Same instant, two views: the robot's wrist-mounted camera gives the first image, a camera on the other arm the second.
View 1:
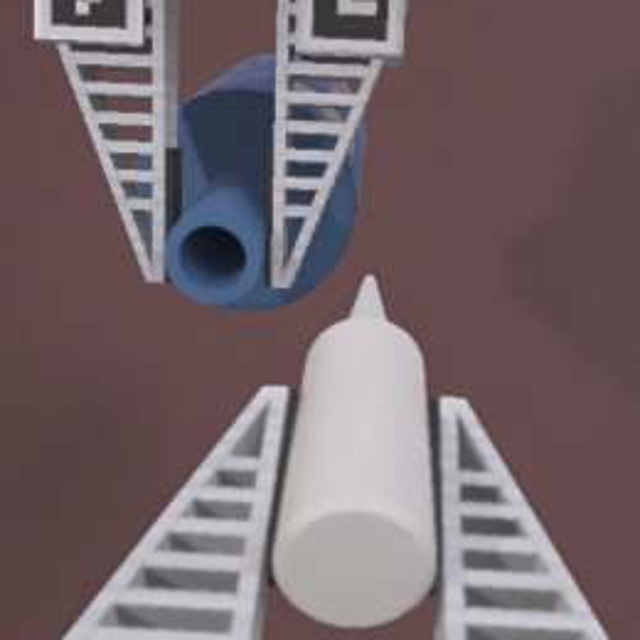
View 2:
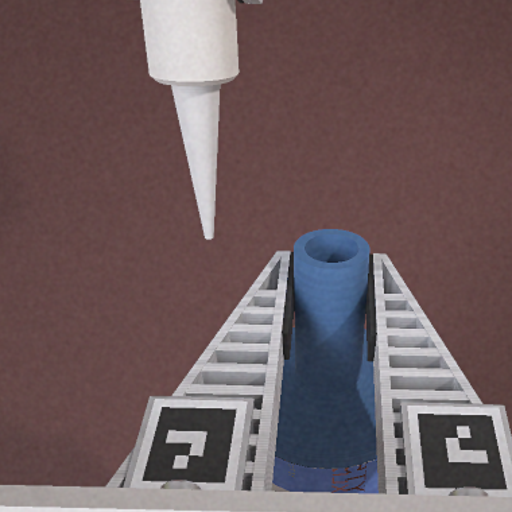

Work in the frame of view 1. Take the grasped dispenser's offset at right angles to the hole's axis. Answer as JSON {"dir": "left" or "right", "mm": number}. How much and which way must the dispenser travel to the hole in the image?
{"dir": "left", "mm": 25.0}

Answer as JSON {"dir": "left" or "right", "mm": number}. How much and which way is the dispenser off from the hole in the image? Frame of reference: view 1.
{"dir": "right", "mm": 25.0}

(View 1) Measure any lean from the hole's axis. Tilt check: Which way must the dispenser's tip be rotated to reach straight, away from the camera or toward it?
The tip must be rotated 4° away from the camera.

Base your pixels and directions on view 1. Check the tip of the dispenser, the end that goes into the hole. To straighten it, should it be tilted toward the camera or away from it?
Away from it
